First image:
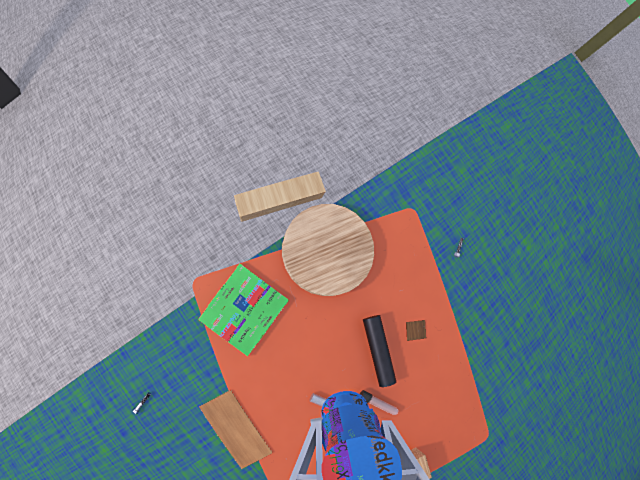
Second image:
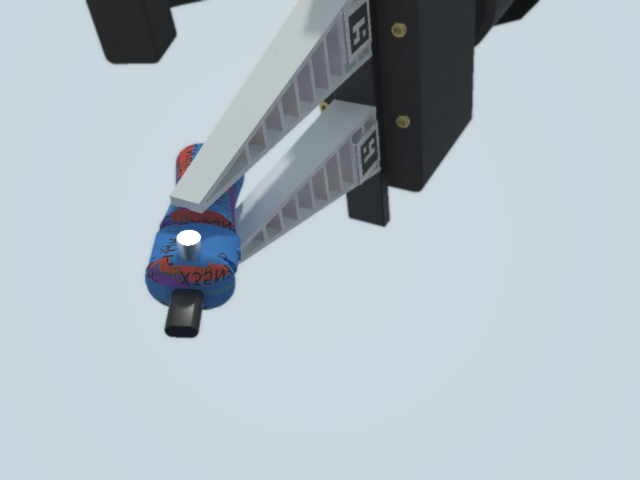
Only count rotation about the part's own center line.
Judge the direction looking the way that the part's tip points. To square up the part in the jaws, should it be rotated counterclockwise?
no
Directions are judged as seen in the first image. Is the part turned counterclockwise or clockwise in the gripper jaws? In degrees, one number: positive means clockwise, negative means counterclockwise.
-11
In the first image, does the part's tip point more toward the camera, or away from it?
away
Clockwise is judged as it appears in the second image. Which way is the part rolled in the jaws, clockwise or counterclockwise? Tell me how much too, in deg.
clockwise, 11°
